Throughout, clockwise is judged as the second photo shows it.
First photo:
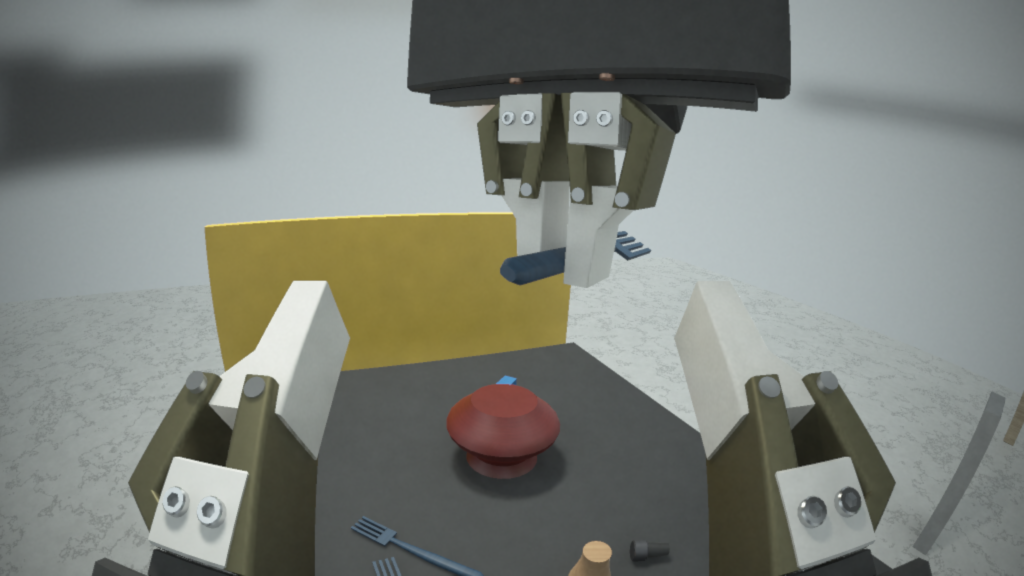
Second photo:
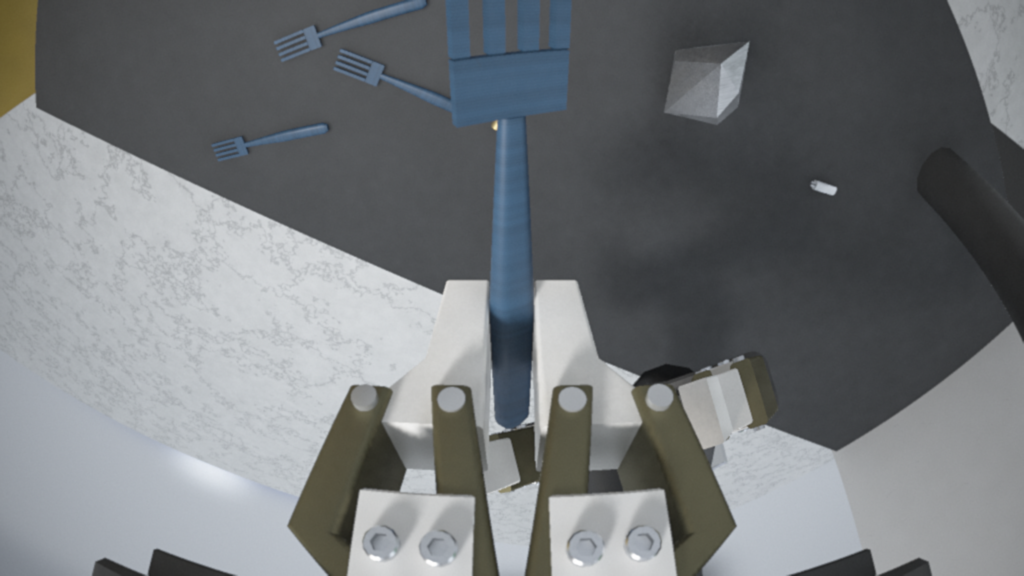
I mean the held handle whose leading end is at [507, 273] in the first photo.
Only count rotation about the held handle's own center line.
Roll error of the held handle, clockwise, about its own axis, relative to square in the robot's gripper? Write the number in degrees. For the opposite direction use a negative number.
-26
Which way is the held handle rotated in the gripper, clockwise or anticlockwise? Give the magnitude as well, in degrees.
Anticlockwise, 26°
